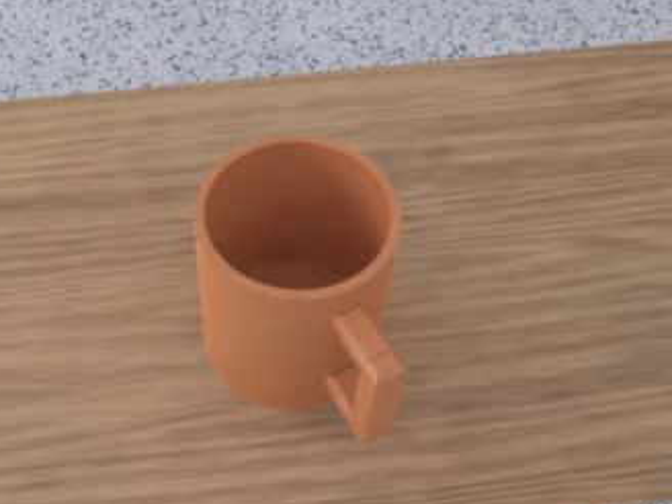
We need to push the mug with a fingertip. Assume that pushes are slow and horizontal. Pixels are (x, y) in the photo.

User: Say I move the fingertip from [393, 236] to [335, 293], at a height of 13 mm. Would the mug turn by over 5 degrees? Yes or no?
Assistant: No
